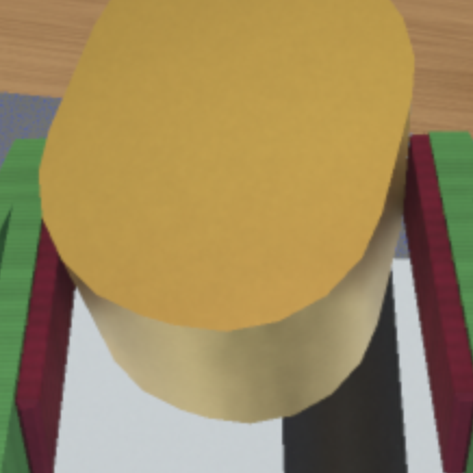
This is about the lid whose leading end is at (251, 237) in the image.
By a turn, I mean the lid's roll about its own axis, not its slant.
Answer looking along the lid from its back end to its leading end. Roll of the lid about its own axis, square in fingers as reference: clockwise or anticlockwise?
Clockwise
